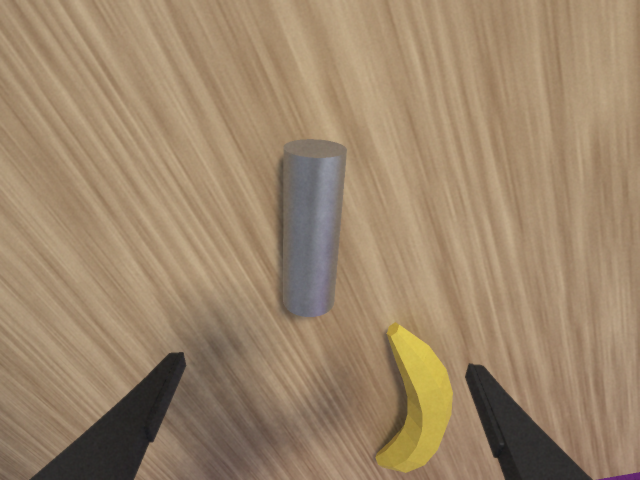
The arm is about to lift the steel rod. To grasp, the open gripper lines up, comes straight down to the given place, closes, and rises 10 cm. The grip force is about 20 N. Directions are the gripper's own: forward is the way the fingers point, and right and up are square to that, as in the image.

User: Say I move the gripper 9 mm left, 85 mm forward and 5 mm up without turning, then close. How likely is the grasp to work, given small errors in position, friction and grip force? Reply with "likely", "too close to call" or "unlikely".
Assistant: too close to call

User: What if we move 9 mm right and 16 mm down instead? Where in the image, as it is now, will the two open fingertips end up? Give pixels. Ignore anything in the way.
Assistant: (220, 395) and (484, 406)
